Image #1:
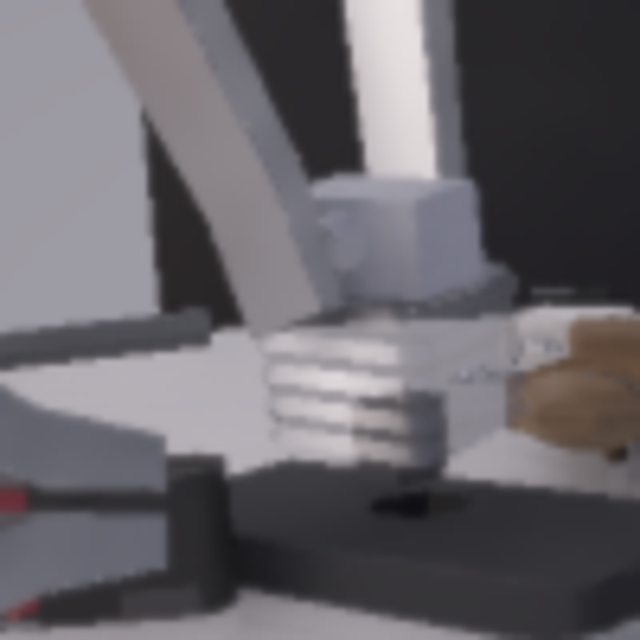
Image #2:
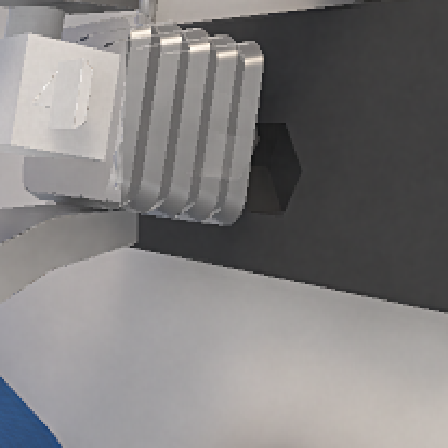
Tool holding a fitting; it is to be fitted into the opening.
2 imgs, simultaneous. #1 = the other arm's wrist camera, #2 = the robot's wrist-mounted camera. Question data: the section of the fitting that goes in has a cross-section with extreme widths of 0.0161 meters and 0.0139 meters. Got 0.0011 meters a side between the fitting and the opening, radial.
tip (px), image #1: (404, 469)
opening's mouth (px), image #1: (420, 504)
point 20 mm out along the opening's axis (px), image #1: (413, 382)
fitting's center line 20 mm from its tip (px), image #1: (391, 348)
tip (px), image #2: (232, 139)
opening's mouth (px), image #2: (266, 168)
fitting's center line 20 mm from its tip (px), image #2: (132, 120)
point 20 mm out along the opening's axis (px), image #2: (172, 168)
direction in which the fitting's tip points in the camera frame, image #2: [0.82, 0.18, 0.54]
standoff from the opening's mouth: 6.9 mm
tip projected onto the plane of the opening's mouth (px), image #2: (263, 140)
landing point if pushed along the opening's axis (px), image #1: (407, 511)
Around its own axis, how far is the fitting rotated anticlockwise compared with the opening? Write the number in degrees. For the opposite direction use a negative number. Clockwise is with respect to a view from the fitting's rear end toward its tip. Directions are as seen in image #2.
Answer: 0.8
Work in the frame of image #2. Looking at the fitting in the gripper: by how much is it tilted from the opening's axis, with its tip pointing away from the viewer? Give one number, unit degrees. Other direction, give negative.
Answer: -2.9
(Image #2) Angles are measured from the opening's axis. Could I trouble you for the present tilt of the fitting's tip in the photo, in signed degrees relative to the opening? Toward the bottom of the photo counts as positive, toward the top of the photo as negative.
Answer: +8.1°
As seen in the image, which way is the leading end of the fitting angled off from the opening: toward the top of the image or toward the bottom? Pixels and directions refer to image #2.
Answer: bottom
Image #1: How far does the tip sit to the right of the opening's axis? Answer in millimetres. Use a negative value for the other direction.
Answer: -2.2
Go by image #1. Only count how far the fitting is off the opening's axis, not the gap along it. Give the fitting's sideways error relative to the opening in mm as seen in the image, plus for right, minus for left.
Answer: -2.2 mm
